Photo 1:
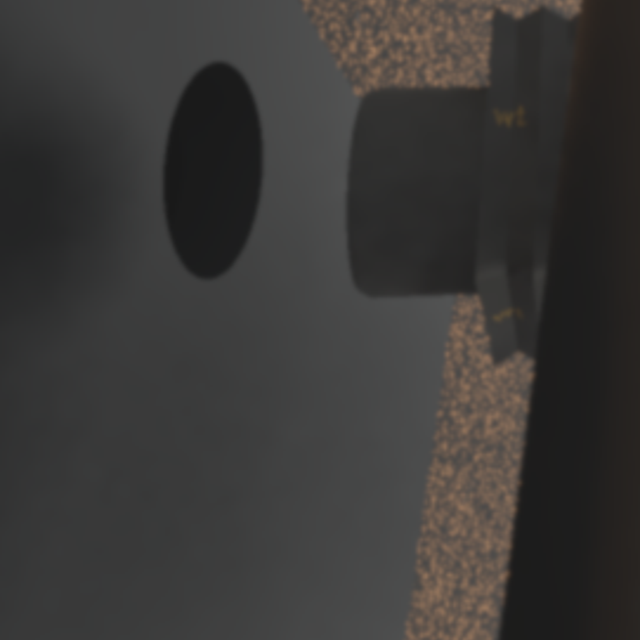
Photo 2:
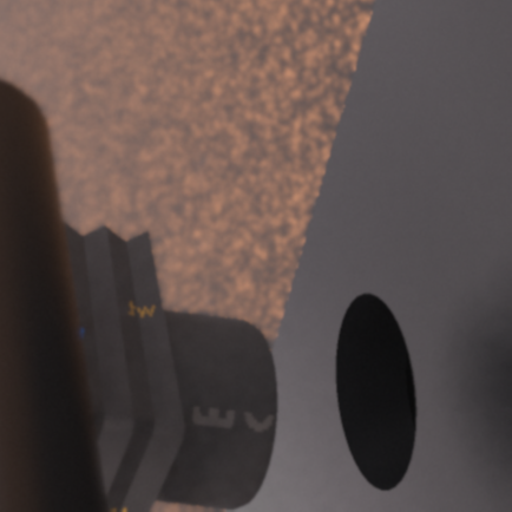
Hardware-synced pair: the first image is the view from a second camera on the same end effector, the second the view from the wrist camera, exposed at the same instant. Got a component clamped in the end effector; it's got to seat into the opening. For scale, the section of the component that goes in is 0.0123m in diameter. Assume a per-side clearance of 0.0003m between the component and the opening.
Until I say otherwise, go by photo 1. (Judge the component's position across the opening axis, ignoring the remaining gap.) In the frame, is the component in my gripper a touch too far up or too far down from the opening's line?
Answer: down

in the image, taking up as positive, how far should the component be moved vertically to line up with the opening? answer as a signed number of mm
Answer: +1.4 mm

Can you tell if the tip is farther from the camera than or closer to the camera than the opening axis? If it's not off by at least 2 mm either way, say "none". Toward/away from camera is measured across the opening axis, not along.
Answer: none

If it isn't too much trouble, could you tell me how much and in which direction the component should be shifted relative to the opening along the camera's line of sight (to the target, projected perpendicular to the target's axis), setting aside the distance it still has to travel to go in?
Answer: 0.8 mm away from the camera

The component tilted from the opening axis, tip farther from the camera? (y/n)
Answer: No

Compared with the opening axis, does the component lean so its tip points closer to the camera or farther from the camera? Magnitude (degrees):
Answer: Closer, 8.6°
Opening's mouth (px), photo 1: (217,169)
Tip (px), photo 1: (366,191)
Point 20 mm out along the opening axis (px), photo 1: (555,163)
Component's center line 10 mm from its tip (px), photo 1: (540,187)
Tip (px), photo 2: (242,414)
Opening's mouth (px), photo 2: (372,390)
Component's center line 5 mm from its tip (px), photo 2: (167,405)
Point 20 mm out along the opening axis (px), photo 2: (71,397)
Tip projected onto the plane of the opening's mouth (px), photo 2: (380,410)
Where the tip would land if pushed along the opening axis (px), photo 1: (210,193)

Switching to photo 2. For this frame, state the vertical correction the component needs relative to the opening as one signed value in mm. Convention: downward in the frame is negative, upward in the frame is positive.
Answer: +1.3 mm

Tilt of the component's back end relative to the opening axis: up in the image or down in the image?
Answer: Up
